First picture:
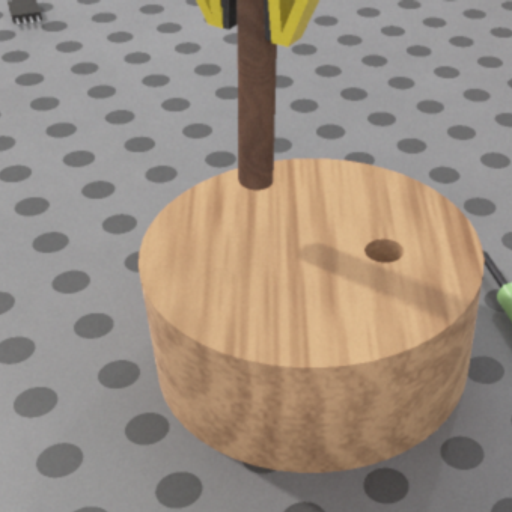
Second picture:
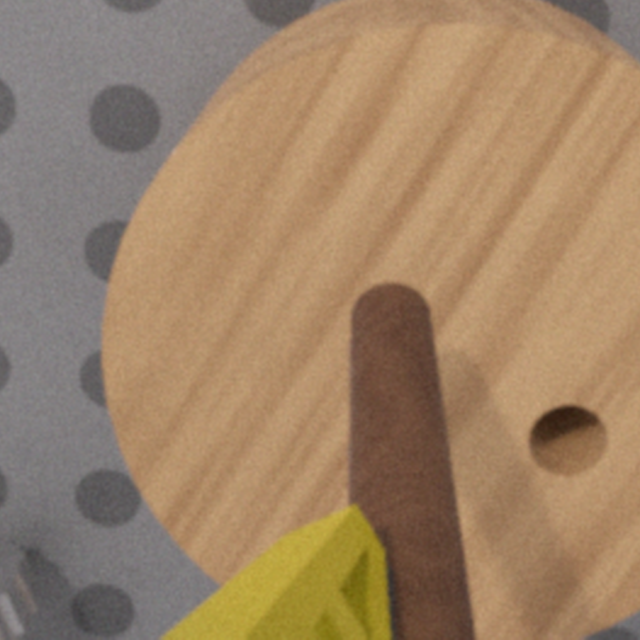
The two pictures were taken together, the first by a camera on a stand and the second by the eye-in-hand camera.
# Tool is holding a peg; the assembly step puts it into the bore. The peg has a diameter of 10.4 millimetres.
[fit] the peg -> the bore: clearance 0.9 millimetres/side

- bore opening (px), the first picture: (384, 250)
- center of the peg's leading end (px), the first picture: (255, 180)
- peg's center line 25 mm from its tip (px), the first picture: (256, 104)
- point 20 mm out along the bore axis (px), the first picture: (387, 195)
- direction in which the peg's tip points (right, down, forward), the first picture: [-0.10, 0.69, 0.72]
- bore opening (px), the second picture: (568, 440)
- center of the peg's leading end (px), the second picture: (390, 318)
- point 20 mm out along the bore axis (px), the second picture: (594, 529)
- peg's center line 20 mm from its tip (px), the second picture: (397, 416)
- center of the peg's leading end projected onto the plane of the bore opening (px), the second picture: (390, 260)
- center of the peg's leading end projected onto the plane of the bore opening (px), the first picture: (259, 230)
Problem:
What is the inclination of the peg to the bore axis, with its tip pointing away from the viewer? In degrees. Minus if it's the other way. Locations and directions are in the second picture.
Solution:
-4.1
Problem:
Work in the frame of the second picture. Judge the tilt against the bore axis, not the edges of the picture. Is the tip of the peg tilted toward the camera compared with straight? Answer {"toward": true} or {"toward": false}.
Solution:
{"toward": true}
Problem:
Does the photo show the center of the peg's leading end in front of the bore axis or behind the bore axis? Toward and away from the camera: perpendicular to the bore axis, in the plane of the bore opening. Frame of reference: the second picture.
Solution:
in front
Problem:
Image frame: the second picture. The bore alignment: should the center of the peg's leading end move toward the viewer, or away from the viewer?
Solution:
away
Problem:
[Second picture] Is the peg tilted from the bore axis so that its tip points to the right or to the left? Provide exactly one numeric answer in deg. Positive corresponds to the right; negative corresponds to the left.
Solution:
-1.1
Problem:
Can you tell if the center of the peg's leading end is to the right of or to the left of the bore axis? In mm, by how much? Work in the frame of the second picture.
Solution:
21 mm left
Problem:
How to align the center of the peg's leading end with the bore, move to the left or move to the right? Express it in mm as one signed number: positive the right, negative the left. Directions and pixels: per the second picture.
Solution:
21
